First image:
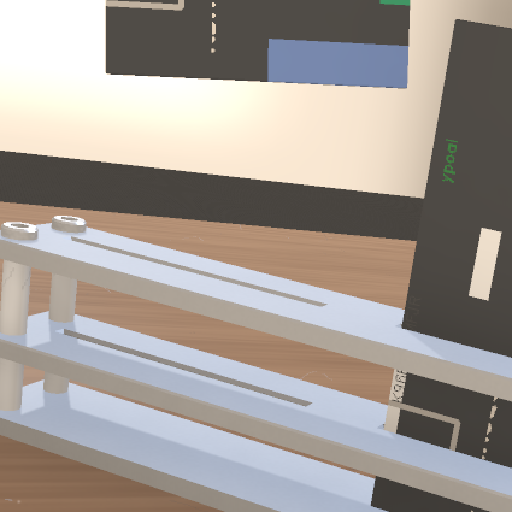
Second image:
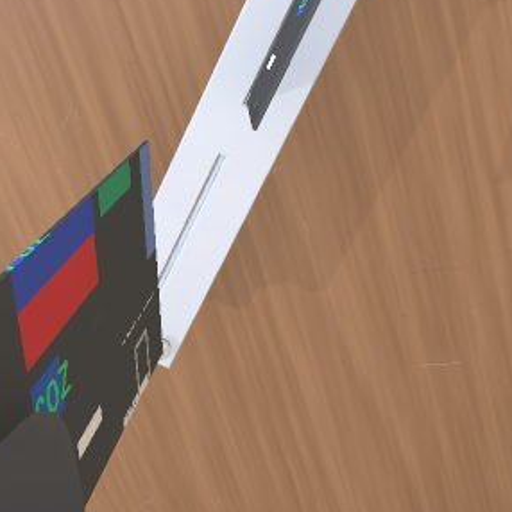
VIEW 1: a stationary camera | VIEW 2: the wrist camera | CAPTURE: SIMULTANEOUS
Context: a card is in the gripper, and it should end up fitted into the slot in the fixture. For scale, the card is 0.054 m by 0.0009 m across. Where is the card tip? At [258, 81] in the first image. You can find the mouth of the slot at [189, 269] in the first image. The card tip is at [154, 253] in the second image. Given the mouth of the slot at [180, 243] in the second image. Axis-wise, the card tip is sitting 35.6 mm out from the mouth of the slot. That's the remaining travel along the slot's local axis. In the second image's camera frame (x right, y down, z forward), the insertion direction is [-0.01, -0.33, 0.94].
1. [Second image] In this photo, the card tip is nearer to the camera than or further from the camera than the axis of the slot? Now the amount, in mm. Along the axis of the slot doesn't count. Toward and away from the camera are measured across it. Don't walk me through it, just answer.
6.7 mm nearer

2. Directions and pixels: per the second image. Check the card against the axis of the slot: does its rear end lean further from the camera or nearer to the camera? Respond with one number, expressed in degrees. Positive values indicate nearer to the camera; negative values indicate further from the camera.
-10

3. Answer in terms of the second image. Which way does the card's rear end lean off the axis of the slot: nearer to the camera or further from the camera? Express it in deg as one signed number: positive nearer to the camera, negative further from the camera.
-10

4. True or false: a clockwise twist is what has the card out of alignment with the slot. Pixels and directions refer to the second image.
False
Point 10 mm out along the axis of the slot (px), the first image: [196, 217]
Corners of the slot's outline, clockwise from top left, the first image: [70, 239], [75, 238], [318, 302], [314, 304]
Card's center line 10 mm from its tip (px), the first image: [259, 24]
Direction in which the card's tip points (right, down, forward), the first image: [-0.03, 0.99, 0.12]
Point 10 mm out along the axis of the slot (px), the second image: [178, 253]
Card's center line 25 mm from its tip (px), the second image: [121, 302]
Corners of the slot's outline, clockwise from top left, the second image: [218, 159], [223, 161], [145, 320], [141, 318]
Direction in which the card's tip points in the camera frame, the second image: [0.17, -0.44, 0.88]
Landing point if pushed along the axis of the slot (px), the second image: [167, 215]
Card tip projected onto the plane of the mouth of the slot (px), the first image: [234, 271]
